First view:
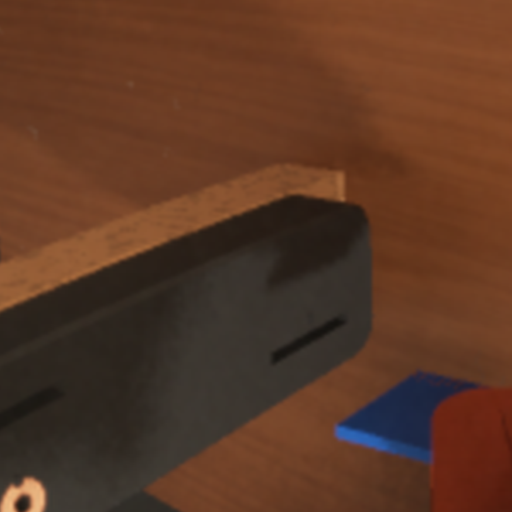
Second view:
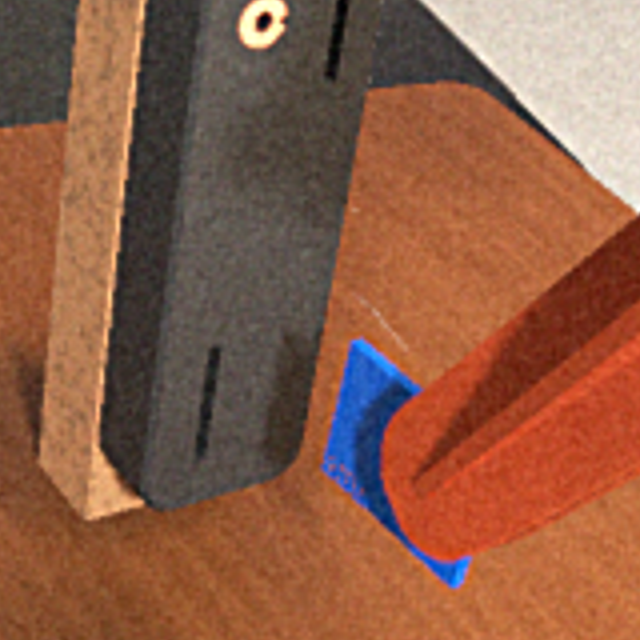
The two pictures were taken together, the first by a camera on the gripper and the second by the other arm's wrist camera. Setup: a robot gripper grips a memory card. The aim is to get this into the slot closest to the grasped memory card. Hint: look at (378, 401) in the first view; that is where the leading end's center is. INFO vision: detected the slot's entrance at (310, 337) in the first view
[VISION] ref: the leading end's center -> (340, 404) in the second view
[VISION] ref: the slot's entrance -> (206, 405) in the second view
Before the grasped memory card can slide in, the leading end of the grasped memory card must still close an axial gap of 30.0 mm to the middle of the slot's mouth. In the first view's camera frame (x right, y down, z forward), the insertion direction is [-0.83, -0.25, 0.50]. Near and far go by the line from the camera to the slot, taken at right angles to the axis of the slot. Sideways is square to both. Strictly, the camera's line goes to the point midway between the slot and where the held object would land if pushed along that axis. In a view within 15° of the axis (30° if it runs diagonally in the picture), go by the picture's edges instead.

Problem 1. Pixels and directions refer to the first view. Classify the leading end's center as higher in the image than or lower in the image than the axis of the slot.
Lower
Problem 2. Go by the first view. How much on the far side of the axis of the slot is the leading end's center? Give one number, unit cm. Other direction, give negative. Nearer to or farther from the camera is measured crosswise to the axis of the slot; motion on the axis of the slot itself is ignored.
-1.82
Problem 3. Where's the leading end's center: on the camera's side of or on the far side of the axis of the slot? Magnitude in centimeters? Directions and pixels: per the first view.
1.82 cm to the camera's side
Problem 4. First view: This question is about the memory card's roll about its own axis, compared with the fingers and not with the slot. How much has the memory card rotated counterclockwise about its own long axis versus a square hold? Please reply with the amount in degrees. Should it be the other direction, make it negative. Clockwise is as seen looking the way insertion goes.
0.0
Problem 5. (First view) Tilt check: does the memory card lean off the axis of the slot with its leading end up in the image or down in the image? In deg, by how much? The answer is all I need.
2.7 degrees down
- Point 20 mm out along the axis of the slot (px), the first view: (394, 360)
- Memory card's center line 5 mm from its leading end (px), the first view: (403, 408)
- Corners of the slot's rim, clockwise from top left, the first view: (270, 353), (347, 311), (347, 322), (271, 366)
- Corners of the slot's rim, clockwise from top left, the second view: (209, 347), (222, 344), (204, 461), (192, 464)
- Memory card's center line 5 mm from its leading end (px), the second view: (360, 422)
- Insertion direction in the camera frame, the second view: [-0.54, -0.49, 0.68]
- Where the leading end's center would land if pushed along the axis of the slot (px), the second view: (236, 305)
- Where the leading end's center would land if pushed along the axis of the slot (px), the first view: (243, 360)
